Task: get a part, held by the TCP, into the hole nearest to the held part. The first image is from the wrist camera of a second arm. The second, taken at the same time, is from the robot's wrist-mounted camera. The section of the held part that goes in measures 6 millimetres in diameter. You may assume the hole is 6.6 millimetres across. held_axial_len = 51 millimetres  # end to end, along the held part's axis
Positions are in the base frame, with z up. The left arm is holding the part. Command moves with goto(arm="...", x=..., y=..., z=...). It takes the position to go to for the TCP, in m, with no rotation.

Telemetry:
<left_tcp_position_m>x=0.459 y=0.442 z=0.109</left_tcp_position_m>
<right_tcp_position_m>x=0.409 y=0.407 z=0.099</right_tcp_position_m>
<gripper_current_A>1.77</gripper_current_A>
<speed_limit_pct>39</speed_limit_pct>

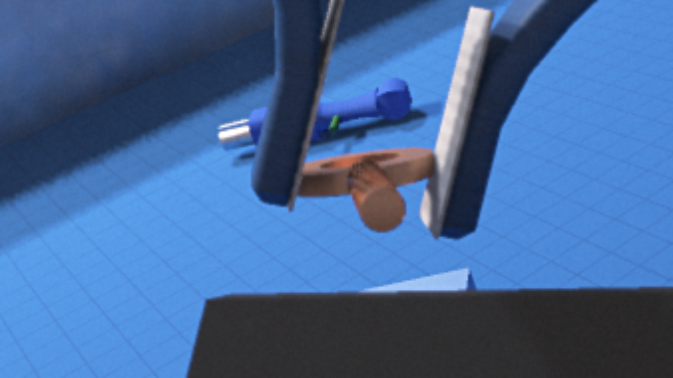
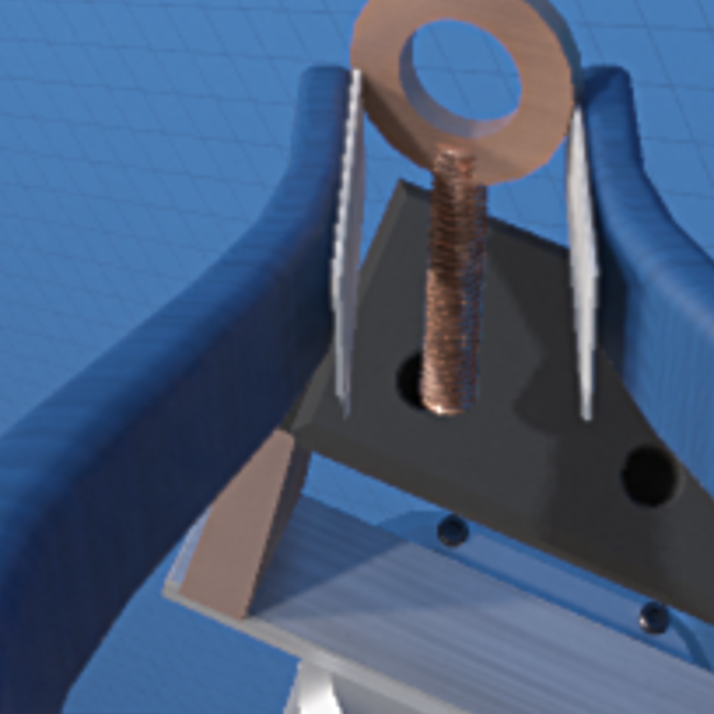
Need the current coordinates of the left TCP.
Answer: x=0.459 y=0.442 z=0.109

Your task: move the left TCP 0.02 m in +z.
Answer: goto(arm="left", x=0.459, y=0.442, z=0.129)
